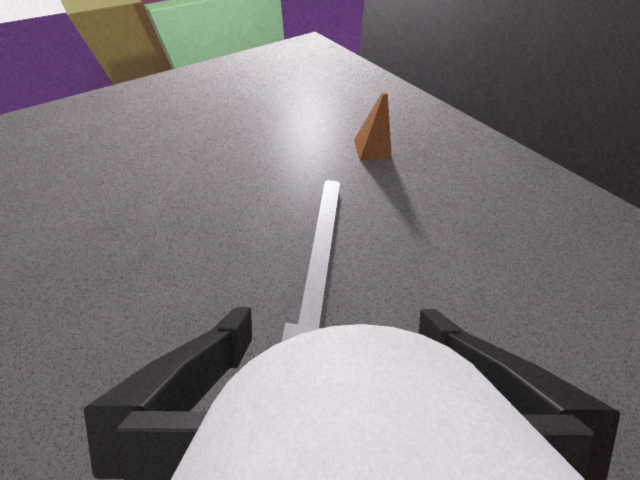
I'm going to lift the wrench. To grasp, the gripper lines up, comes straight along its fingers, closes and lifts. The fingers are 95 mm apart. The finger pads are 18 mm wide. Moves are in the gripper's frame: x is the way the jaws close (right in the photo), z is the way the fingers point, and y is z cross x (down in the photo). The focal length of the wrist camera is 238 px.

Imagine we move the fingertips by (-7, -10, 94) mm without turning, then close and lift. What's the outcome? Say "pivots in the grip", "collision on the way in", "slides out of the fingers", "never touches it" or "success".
success

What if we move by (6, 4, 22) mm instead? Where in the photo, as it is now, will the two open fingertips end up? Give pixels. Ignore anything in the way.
(270, 313) and (413, 315)

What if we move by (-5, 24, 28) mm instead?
(257, 336) and (393, 337)
